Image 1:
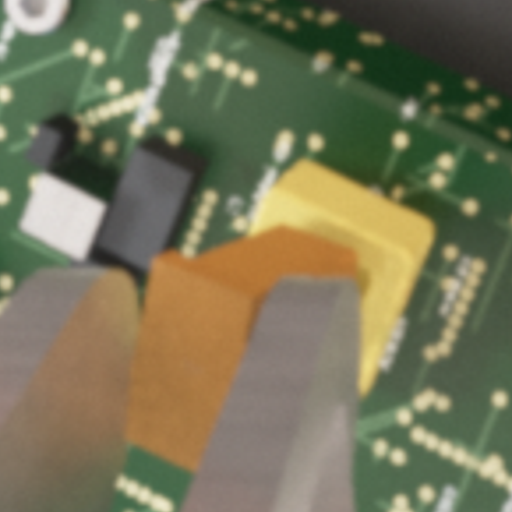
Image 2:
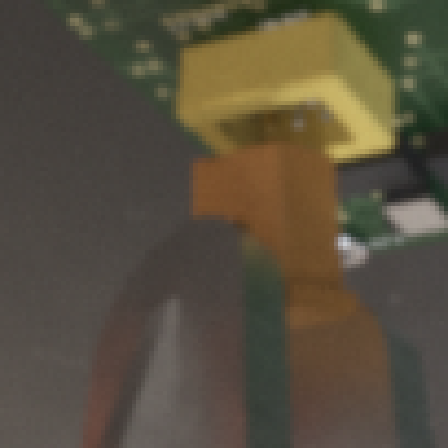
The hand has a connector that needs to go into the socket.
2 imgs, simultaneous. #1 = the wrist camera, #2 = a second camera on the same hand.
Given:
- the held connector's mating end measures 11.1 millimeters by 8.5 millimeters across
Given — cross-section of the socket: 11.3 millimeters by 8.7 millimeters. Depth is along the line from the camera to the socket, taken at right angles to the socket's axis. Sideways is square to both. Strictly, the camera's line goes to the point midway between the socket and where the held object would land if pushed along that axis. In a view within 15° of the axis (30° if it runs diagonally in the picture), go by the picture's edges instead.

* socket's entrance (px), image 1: (304, 310)
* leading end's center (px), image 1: (306, 302)
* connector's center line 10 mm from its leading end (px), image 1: (228, 344)
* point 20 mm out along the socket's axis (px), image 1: (191, 449)
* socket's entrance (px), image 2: (286, 131)
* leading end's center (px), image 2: (262, 157)
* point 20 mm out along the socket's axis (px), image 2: (277, 340)
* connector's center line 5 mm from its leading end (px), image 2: (265, 211)
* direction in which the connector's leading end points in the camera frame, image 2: [-0.05, -0.89, 0.45]
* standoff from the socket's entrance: 2.5 mm
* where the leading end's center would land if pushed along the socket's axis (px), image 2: (263, 134)
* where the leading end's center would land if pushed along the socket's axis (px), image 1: (317, 288)

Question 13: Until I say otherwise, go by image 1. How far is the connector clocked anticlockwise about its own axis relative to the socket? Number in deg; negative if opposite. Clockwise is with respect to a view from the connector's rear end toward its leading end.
13

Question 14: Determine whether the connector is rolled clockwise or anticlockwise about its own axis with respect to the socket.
anticlockwise

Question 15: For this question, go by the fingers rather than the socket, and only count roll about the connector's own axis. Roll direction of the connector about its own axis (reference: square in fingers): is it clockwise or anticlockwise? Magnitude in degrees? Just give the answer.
clockwise, 9 deg

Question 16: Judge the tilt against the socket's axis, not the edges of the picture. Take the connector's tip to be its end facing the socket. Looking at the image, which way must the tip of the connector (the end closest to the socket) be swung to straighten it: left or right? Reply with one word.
left

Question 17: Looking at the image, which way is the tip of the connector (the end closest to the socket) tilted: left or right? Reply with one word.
right

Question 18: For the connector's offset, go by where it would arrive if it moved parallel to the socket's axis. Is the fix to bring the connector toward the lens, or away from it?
Away from the lens, 2.2 mm.

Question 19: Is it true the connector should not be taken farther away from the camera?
No

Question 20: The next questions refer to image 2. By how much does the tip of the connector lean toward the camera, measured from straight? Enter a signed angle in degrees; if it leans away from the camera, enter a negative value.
14°

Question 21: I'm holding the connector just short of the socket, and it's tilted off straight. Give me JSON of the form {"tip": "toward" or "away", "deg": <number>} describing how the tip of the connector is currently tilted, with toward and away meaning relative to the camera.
{"tip": "toward", "deg": 14}
